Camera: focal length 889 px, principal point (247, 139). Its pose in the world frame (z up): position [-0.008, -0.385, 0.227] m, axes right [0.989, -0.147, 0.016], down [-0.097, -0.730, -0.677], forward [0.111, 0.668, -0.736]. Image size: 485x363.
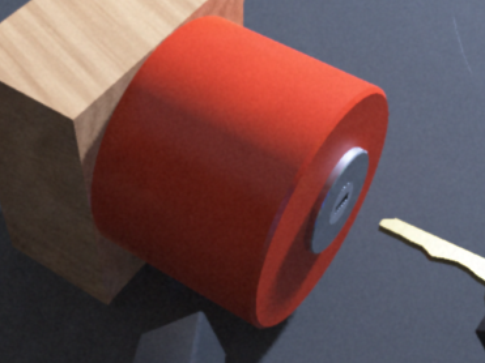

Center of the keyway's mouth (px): (341, 203)
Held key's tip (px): (380, 225)
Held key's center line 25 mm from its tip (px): (470, 266)
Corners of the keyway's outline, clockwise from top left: (348, 191), (347, 198), (334, 215), (335, 208)
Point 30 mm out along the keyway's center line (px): (446, 256)
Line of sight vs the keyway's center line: 76°
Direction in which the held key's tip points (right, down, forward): [-0.87, -0.39, 0.31]
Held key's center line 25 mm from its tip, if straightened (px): (468, 269)
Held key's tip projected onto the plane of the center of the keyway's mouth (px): (344, 206)
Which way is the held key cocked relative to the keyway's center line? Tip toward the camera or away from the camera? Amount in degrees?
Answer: Toward, 4°
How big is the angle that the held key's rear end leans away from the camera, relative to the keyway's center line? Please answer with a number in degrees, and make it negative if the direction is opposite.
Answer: 4
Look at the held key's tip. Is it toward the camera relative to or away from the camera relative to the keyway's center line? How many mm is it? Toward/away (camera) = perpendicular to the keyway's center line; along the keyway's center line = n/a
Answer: Away, 4.6 mm
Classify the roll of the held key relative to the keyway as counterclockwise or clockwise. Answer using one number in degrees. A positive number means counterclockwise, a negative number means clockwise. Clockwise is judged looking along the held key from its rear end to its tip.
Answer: -2
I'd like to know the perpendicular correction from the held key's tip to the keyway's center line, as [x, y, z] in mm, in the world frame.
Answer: [-1.6, -1.7, 4.0]
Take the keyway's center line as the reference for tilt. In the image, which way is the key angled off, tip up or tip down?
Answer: Tip down
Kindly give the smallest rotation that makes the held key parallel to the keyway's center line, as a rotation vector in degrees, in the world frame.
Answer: [-1, -1, -4]
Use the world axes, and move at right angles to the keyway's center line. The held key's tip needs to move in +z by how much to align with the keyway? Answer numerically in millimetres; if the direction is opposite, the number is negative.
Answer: 4.0
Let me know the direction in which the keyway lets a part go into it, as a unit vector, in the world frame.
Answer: [-0.74, 0.67, 0.00]
